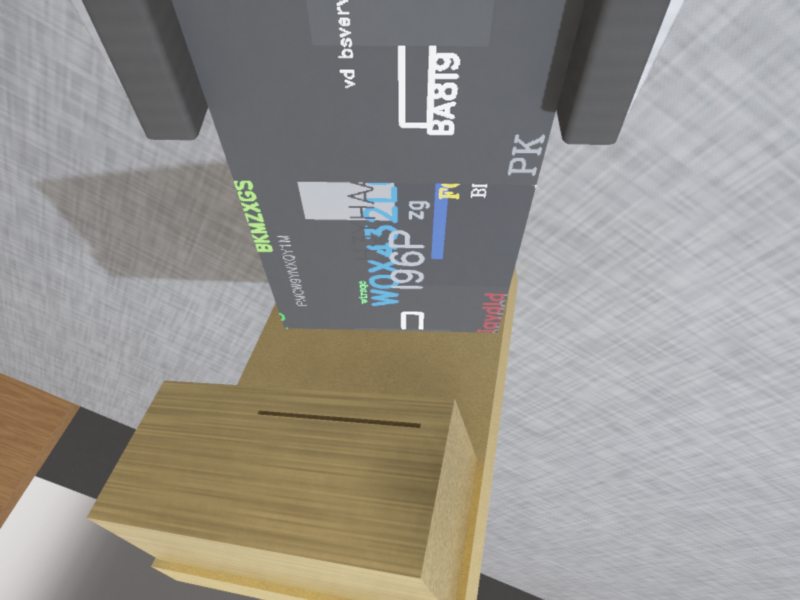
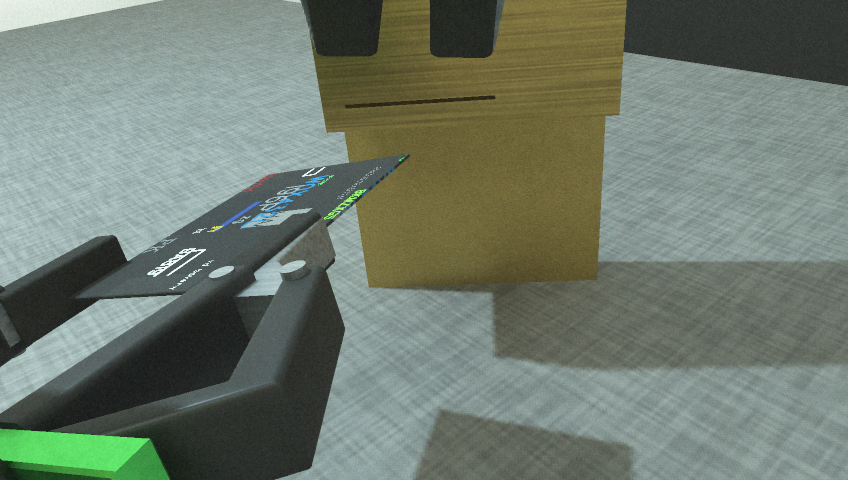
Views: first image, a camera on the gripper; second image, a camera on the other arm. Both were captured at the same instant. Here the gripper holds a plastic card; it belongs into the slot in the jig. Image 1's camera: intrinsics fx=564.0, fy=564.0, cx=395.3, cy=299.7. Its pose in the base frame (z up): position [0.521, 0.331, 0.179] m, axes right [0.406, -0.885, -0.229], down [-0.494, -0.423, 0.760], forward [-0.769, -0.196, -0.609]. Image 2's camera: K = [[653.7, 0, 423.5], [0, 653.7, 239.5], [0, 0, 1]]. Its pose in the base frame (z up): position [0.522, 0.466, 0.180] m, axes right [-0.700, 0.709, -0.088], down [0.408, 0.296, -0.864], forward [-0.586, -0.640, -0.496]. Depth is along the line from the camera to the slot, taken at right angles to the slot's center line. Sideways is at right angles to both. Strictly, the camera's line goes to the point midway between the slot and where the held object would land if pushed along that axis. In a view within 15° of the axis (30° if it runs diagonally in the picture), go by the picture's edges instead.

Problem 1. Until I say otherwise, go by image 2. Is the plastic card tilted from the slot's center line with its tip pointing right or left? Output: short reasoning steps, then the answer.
Tip at (335, 165)
50 mm back along its center line: (248, 227)
If it were straight, that would be at (300, 243)
The difference has a component of 55.7 px left
At about 3.89 px/mm, that's 55.7 / 3.89 = 14.3 mm
Its back end leans asin(14.3 / 50) = 17° that way, so its tip points right
So: Right
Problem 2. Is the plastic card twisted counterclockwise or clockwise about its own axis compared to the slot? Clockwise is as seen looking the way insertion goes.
Counterclockwise
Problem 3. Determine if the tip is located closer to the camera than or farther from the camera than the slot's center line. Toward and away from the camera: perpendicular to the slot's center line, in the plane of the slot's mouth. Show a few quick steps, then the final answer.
Image 2: tip at (335, 165), slot at (419, 102)
Image 1: tip at (390, 329), slot at (334, 418)
Let g be the gap along the axis, d the offset away from image 2's camera, and s the offset to the right in image 2
s ≈ -19.5 mm
In image 2 it looks 26.2 mm out along the axis: 0.32 g + 0.94 d + 0.12 s = 26.2
In image 1 it looks 10.0 mm out along the axis: 0.6 g + 0.24 d + 0.76 s = 10.0
Solving: g = 33.8 mm, d = 18.8 mm
So: Farther
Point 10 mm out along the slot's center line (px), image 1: (322, 401)
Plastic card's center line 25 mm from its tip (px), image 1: (387, 269)
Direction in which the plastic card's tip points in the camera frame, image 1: [0.01, 0.56, 0.83]
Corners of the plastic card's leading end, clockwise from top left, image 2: (272, 173), (405, 154), (406, 156), (273, 176)
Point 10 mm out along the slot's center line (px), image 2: (417, 111)
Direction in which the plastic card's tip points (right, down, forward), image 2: [0.35, -0.42, 0.84]
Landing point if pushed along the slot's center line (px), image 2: (352, 129)
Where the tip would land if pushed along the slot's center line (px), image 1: (421, 398)
